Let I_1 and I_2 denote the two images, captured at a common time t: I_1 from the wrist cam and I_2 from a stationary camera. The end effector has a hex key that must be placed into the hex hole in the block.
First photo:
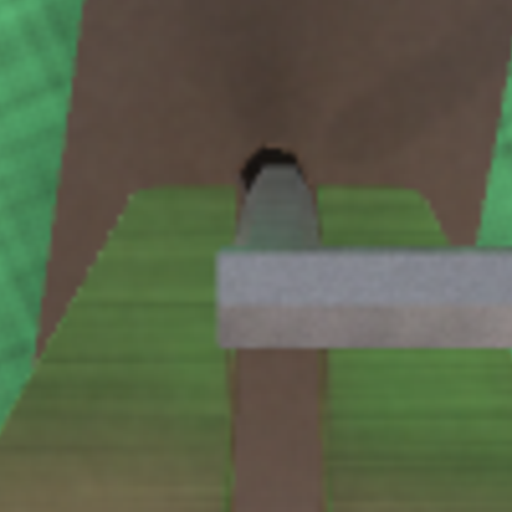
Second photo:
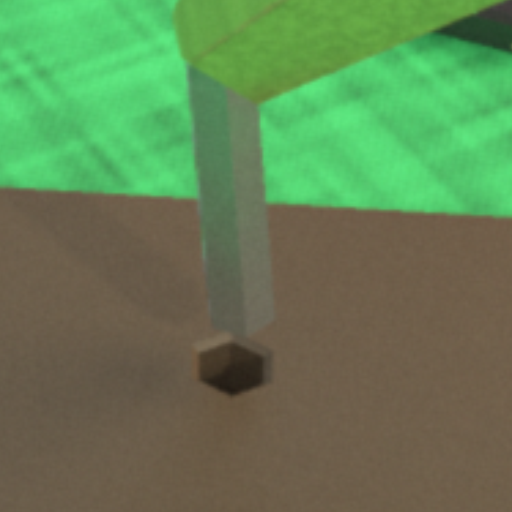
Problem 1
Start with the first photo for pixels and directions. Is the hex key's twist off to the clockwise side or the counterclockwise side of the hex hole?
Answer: counterclockwise
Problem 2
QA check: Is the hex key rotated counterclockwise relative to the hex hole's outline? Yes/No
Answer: Yes
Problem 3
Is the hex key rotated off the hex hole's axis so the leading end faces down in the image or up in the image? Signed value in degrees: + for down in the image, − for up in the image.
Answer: 7
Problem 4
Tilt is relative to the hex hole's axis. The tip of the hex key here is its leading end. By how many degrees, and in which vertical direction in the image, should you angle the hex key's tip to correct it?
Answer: 7° up
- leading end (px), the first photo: [279, 195]
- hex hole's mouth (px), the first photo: [272, 178]
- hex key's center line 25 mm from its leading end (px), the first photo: [277, 228]
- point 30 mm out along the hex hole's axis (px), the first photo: [271, 276]
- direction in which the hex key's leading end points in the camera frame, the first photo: [0.00, -0.08, 1.00]
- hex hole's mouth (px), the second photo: [231, 363]
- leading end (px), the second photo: [241, 314]
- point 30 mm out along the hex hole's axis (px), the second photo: [262, 17]
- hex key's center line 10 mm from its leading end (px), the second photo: [232, 205]
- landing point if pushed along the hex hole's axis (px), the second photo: [237, 357]
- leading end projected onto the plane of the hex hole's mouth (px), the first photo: [279, 184]
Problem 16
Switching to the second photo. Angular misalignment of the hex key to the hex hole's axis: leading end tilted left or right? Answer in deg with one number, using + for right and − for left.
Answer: 7
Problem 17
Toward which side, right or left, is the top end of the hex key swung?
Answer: left
